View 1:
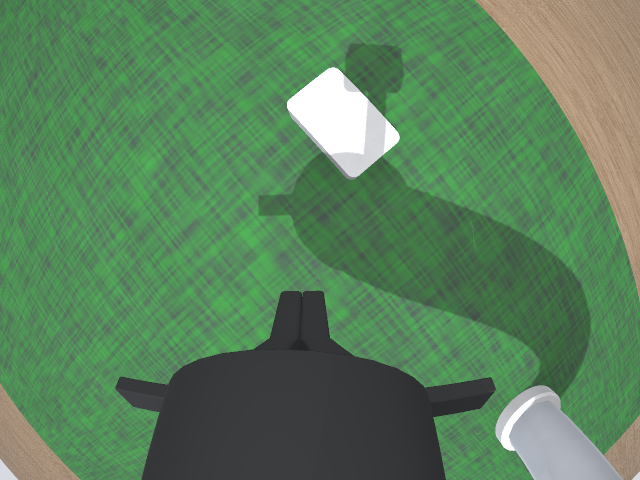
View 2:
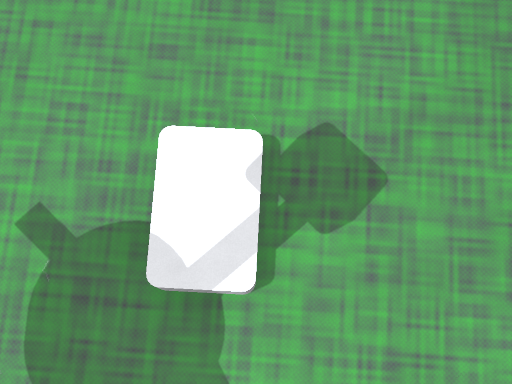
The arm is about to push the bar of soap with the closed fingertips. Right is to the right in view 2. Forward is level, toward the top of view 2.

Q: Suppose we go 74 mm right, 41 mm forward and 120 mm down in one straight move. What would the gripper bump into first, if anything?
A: The bar of soap
